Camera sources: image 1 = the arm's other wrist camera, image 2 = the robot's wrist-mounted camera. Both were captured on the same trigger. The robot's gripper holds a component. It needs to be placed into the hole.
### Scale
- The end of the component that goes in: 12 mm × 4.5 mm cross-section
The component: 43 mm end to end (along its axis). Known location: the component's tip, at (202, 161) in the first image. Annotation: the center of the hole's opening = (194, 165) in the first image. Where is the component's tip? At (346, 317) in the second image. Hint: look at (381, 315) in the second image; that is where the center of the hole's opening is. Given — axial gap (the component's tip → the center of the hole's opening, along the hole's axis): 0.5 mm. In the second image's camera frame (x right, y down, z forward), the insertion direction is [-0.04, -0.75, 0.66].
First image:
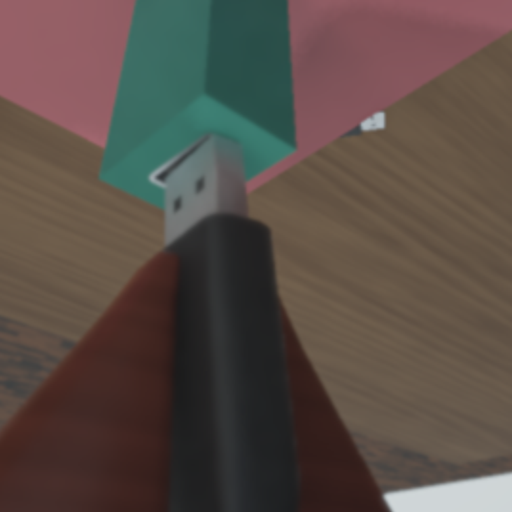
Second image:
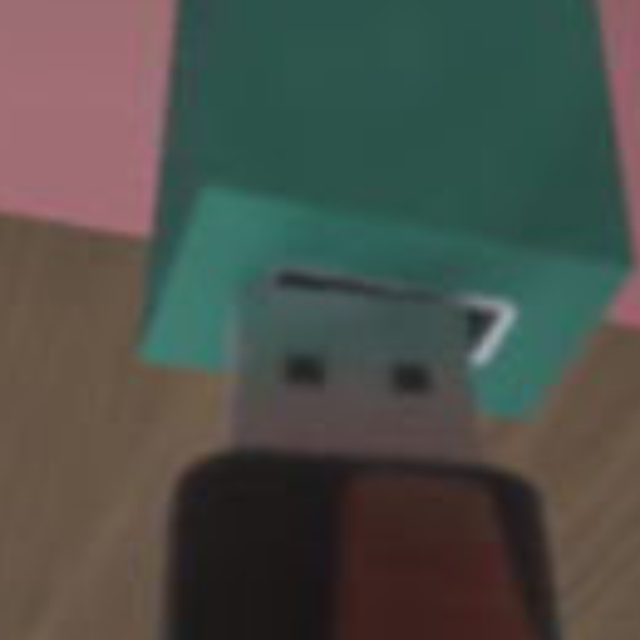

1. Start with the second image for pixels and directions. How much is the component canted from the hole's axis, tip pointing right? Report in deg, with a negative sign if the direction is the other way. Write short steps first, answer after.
Tip at (346, 317)
10 mm back along its center line: (353, 474)
If it were straight, that would be at (346, 487)
The difference has a component of 7.1 px right
At about 20.74 px/mm, that's 7.1 / 20.74 = 0.3 mm
Its back end leans asin(0.3 / 10) = 2° that way, so its tip points left
Answer: -2
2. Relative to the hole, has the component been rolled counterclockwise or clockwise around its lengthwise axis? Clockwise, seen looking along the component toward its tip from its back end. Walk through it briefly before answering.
Across its tip, its midline runs from (232, 307) to (457, 327)
Matched to the hole, that would run from (235, 298) to (453, 336)
So it's rolled about 7° counterclockwise
Answer: Counterclockwise
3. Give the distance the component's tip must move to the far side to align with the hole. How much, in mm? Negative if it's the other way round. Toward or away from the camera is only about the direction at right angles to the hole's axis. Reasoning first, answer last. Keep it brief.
The second image: tip at (346, 317), hole at (381, 315)
The first image: tip at (202, 161), hole at (194, 165)
Let g be the gap along the axis, d the offset away from the second image's camera, and s the offset to the right in the second image
s ≈ -1.9 mm
In the second image it looks 0.1 mm out along the axis: 0.82 g + 0.57 d + 0.01 s = 0.1
In the first image it looks 1.0 mm across the axis (right is positive): -0.95 d - 0.31 s = 1.0
Solving: g = 0.4 mm, d = -0.4 mm
Answer: 0.4
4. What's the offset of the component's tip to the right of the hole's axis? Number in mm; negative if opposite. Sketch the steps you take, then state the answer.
Tip at (346, 317), hole at (381, 315)
Gap along the axis ≈ 0.5 mm
Pushed straight in, it lands at (346, 310)
Its miss has a component of 35.0 px left
Scale that way ≈ 18.88 px/mm
Offset = 35.0 / 18.88 = 1.9 mm
Answer: -1.9
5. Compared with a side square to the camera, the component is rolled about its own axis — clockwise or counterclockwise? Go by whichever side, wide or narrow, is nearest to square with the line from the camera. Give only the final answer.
Clockwise
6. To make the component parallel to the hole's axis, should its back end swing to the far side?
Yes
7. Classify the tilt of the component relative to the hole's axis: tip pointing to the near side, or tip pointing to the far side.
Far side
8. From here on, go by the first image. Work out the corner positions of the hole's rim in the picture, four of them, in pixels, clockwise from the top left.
(151, 177), (209, 134), (239, 151), (180, 192)
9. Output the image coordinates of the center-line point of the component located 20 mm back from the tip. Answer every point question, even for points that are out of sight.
(209, 312)
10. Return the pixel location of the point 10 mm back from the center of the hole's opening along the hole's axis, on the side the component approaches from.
(188, 230)
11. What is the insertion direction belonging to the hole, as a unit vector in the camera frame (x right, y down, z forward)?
[0.02, -0.75, 0.67]
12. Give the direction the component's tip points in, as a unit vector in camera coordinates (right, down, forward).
[-0.07, -0.79, 0.61]
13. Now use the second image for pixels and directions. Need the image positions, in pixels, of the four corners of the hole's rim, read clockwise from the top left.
(281, 268), (506, 309), (474, 358), (256, 321)
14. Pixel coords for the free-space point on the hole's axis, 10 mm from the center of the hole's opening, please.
(384, 483)
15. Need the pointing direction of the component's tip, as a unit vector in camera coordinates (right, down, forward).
[-0.08, -0.67, 0.74]
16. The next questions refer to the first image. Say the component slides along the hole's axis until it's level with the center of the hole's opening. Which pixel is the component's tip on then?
(202, 158)
